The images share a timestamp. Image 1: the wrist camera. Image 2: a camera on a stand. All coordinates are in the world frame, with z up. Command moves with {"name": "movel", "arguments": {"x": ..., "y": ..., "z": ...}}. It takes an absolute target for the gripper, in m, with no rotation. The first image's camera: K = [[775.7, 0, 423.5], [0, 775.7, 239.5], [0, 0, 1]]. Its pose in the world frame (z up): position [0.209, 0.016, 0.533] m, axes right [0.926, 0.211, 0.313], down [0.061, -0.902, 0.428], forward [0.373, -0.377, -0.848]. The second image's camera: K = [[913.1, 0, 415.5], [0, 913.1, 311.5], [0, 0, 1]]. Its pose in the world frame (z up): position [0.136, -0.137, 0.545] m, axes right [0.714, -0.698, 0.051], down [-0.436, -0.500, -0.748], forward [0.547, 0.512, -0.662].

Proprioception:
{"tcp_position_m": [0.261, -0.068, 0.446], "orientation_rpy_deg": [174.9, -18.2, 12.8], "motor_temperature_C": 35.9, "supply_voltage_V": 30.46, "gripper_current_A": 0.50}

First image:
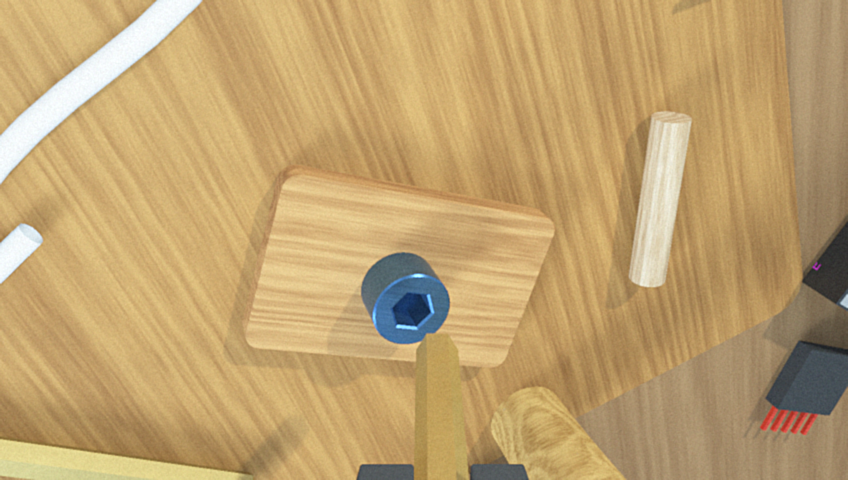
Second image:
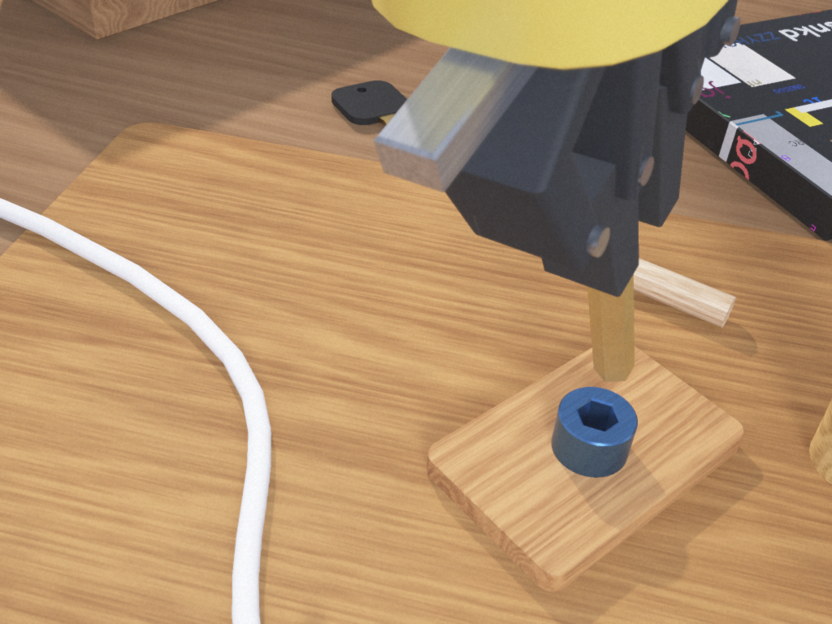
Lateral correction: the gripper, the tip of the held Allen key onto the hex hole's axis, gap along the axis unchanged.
{"name": "movel", "arguments": {"x": 0.260, "y": -0.068, "z": 0.446}}
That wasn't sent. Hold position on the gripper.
{"name": "movel", "arguments": {"x": 0.261, "y": -0.068, "z": 0.446}}
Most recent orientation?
[174.9, -18.2, 12.8]
